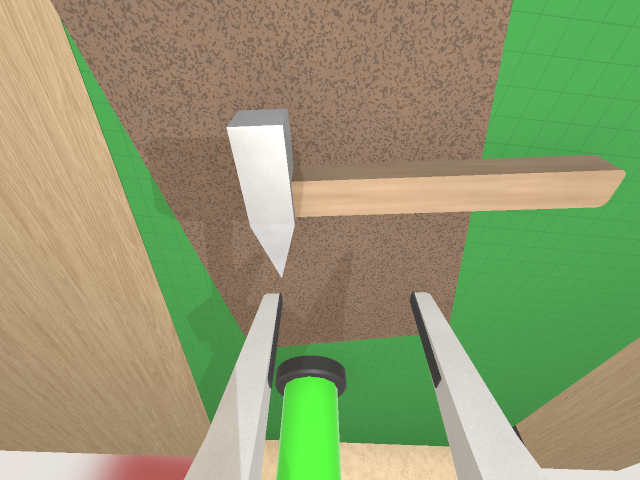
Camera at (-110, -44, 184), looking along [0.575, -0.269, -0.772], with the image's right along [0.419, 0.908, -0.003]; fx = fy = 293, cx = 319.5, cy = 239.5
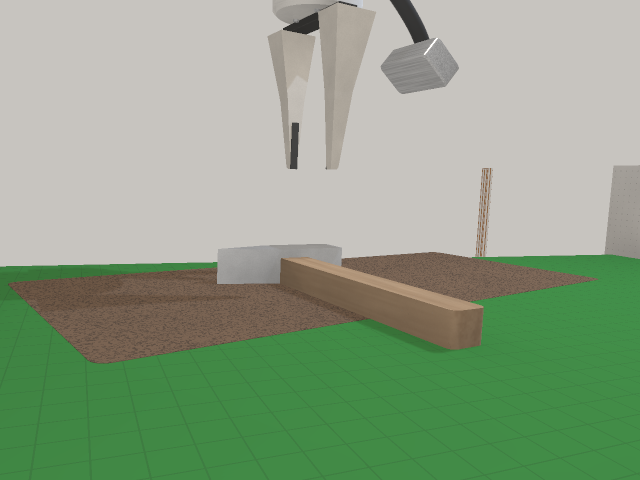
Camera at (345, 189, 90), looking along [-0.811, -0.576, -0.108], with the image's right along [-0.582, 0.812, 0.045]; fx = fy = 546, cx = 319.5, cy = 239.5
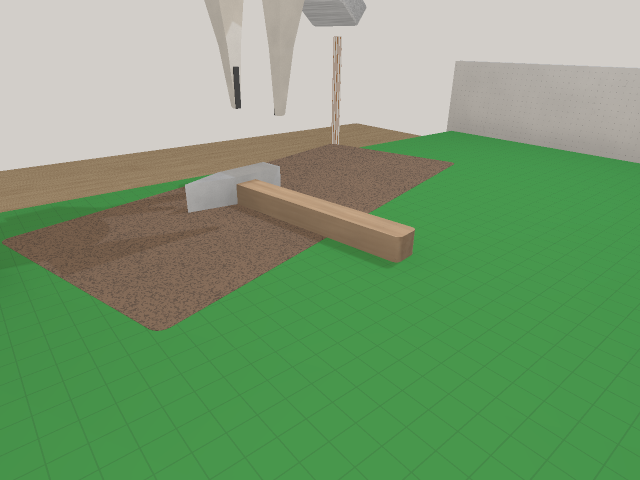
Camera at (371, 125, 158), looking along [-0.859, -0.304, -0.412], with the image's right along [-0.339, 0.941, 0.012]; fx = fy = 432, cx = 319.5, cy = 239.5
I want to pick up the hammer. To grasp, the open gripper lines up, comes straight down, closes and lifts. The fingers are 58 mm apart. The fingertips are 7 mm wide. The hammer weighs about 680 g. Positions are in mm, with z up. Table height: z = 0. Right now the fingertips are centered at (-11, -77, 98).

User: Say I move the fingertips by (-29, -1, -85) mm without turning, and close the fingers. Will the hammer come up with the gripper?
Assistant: No
